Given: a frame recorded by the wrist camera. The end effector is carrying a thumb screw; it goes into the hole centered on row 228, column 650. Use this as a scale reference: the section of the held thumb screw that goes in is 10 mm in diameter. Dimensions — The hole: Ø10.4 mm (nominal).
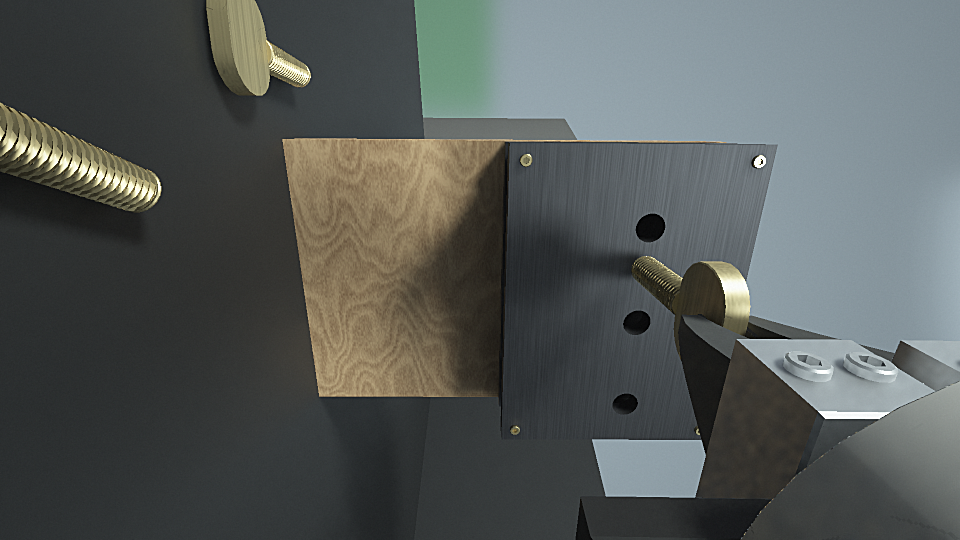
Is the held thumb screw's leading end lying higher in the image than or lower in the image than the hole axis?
Lower
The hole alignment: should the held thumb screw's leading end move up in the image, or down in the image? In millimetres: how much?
Up, 14 mm
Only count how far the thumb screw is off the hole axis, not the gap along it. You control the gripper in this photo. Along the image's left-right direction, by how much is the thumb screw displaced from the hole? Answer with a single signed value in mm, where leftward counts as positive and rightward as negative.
+1 mm
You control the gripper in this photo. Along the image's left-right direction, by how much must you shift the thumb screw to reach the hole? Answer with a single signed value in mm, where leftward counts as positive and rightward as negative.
-1 mm
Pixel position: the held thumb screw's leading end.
(644, 268)
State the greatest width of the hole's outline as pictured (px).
31 px
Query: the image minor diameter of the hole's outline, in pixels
27 px
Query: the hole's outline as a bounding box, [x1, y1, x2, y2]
[635, 213, 665, 242]
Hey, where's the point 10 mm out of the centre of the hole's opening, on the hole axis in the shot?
(662, 234)
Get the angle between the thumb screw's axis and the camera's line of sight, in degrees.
29°
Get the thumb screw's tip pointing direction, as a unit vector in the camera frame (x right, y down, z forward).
[-0.01, -0.32, 0.95]
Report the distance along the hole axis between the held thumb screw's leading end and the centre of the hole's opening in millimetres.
3 mm
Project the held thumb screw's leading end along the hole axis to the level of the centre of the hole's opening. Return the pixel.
(641, 266)
